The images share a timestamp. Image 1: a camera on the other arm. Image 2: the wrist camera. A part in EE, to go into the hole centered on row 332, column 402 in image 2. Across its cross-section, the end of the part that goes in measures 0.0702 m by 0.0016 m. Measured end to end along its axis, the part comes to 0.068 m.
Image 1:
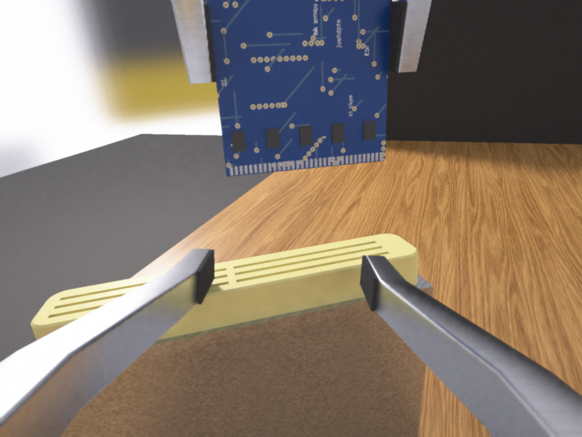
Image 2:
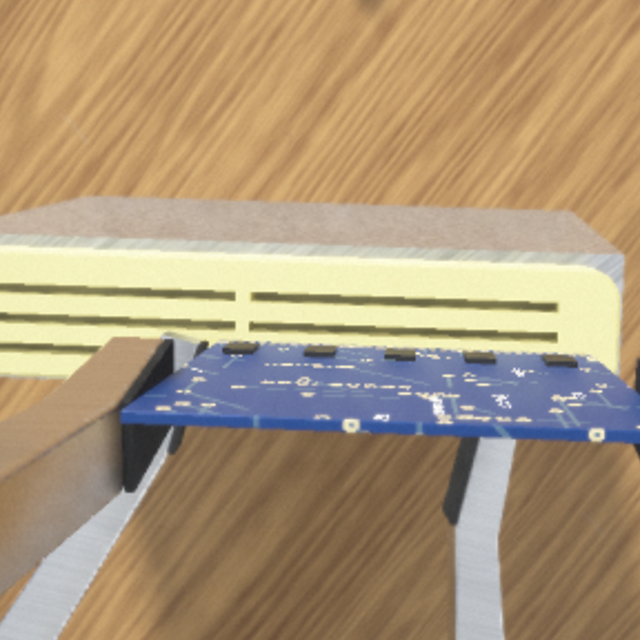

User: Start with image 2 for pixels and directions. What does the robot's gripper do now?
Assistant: Swing the part's tail end 2° left, pivoting on its leading end. Move the part 2 mm left and 1 mm toward the bottom of the picture. Then guide it straight in.
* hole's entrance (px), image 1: (311, 260)
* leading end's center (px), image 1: (308, 168)
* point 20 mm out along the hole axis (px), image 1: (308, 219)
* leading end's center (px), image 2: (405, 351)
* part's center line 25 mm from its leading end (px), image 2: (404, 372)
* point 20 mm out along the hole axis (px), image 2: (398, 342)
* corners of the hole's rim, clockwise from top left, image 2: (252, 321), (554, 332), (554, 343), (252, 331)
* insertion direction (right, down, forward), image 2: [0.04, -0.04, 1.00]
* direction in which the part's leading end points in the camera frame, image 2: [0.01, -0.05, 1.00]
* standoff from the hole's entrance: 43 mm
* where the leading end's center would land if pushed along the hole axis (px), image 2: (412, 327)
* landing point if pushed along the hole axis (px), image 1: (315, 258)
